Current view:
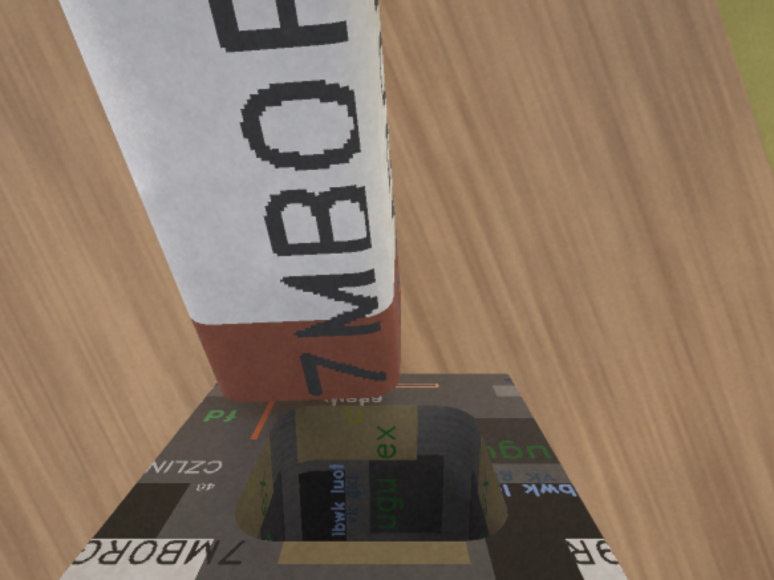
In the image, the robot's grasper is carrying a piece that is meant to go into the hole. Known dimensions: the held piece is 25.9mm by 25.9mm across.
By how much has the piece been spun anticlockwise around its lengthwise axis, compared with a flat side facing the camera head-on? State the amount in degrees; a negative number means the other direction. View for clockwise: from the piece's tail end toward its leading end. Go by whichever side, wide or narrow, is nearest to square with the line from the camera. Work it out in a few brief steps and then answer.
Across its leading end, its midline runs from (237, 340) to (400, 334)
Square to the camera, that would run from (234, 355) to (398, 319)
So it's rolled about 16° clockwise
=> -16
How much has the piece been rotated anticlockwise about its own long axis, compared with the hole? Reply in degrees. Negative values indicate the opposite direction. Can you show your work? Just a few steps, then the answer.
Across its leading end, its midline runs from (237, 340) to (400, 334)
Matched to the hole, that would run from (237, 343) to (400, 332)
So it's rolled about 2° clockwise
=> -2
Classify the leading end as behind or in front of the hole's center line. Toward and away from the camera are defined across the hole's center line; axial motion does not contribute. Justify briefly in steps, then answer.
Leading end at (318, 337), hole at (373, 458)
Gap along the axis ≈ 8.8 mm
Pushed straight in, it lands at (320, 388)
Its miss has a component of 70.7 px away from the viewer
Scale that way ≈ 3.35 px/mm
Offset = 70.7 / 3.35 = 21.1 mm
=> Behind
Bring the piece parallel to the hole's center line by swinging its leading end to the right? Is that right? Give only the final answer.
No
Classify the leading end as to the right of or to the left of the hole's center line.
Left
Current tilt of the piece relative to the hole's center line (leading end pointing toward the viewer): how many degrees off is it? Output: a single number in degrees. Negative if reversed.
-22
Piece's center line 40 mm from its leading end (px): (258, 60)
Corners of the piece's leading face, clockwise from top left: (256, 292), (401, 285), (400, 397), (213, 403)
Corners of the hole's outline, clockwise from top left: (281, 405), (471, 405), (518, 541), (220, 541)
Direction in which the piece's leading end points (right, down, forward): [0.08, 0.78, 0.62]
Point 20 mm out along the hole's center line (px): (372, 301)
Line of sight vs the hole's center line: 58°
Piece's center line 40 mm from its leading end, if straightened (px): (307, 58)
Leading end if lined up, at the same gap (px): (373, 393)
